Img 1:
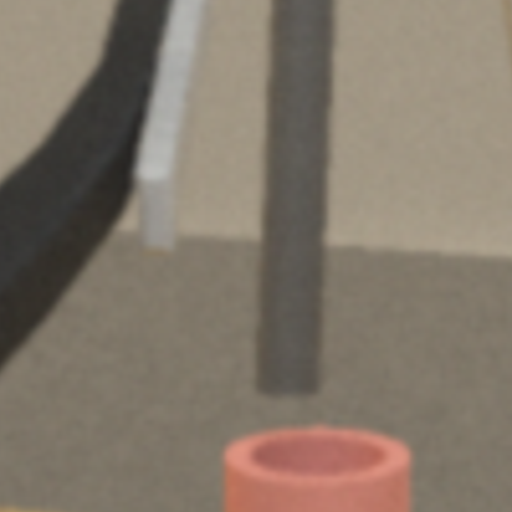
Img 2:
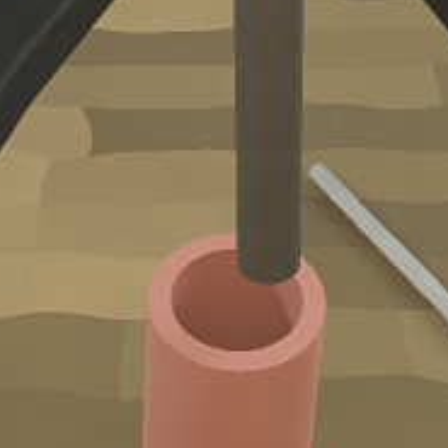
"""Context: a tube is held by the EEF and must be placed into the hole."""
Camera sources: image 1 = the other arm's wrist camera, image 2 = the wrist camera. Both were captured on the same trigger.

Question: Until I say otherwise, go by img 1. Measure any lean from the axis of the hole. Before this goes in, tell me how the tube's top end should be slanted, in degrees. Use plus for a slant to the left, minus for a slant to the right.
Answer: +2°
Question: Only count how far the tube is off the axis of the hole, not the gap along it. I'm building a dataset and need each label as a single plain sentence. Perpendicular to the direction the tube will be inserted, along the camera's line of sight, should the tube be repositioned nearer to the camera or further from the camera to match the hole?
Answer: It should be repositioned further from the camera.
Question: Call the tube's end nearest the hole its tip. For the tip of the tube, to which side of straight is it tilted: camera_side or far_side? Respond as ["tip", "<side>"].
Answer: ["tip", "camera_side"]
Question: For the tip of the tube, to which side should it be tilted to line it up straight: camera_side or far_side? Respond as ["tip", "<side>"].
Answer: ["tip", "far_side"]
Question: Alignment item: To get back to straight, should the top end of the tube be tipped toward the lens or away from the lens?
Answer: The top end should be tipped 3° toward the lens.
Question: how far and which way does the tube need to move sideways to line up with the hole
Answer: 3.7 mm right
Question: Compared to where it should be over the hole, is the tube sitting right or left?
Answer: left
